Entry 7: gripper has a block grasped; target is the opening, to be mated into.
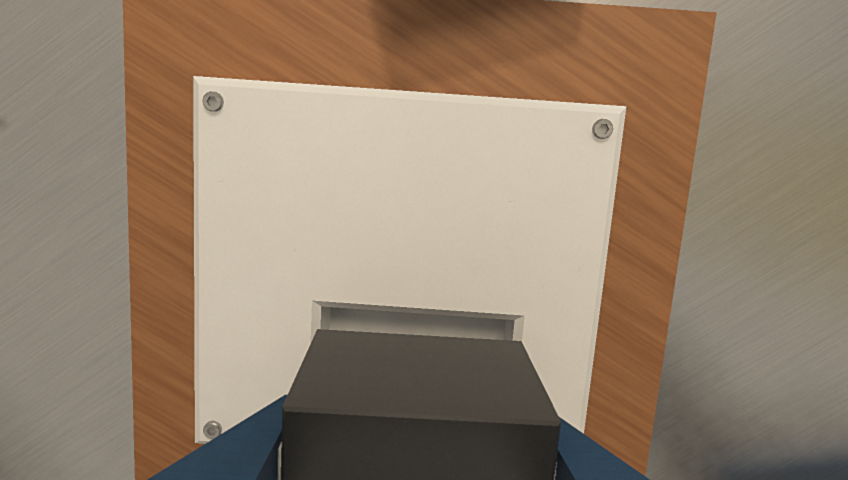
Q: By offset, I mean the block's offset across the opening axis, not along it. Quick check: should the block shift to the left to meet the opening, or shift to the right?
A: It should shift to the left.
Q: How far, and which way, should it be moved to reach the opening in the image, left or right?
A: 0.8 mm left
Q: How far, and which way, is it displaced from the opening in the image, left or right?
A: 0.8 mm right
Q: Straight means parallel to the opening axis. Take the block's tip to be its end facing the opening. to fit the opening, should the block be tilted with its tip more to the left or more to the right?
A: right
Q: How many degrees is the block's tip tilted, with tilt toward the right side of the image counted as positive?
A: -2°
